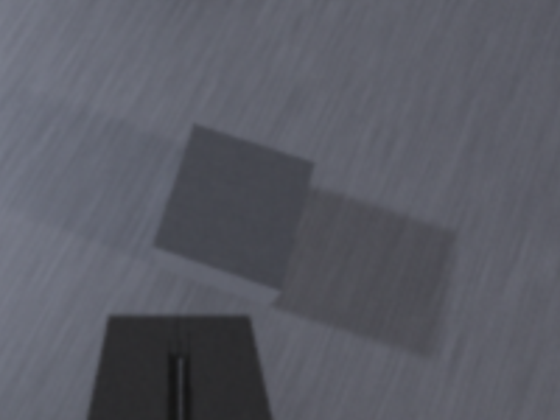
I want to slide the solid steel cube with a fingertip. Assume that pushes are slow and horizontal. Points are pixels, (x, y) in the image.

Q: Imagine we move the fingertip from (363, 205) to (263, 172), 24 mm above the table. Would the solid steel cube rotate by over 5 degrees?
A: Yes.
